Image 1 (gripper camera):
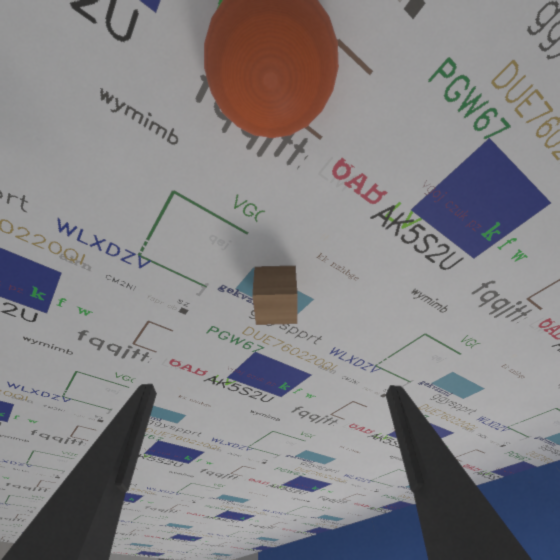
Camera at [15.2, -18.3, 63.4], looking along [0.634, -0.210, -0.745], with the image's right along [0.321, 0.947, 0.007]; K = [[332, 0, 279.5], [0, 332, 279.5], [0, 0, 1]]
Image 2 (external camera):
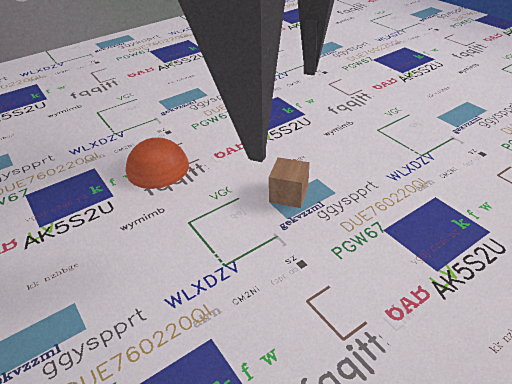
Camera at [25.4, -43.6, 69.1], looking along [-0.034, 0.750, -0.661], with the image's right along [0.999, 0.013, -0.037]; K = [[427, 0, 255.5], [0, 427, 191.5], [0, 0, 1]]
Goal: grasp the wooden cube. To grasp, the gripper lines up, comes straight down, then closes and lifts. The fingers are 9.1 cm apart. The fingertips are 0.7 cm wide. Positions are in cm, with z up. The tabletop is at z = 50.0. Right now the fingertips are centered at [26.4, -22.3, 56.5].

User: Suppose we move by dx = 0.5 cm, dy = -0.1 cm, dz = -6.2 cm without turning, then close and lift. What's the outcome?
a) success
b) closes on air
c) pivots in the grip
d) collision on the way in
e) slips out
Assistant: a

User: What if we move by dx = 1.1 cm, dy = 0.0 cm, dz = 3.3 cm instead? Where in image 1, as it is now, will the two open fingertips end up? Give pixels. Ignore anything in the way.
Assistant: [146, 493] and [414, 492]

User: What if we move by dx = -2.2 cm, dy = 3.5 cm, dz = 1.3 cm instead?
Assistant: [202, 371] and [505, 373]
